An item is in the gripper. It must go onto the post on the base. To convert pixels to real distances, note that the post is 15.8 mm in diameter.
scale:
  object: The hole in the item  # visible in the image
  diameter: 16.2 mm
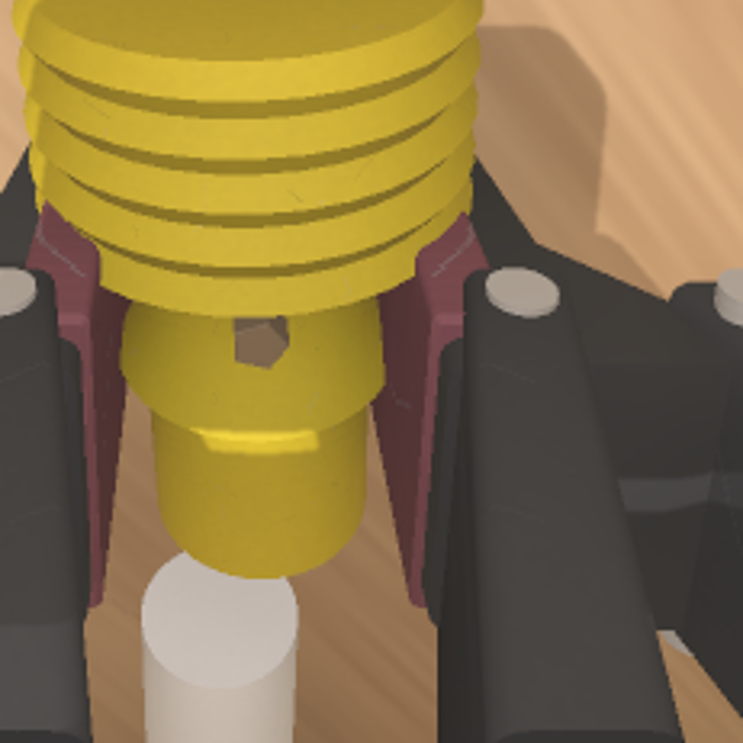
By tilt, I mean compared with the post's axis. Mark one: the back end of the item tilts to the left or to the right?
left
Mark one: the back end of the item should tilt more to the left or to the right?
right
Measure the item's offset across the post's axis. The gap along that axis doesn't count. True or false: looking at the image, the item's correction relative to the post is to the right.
False
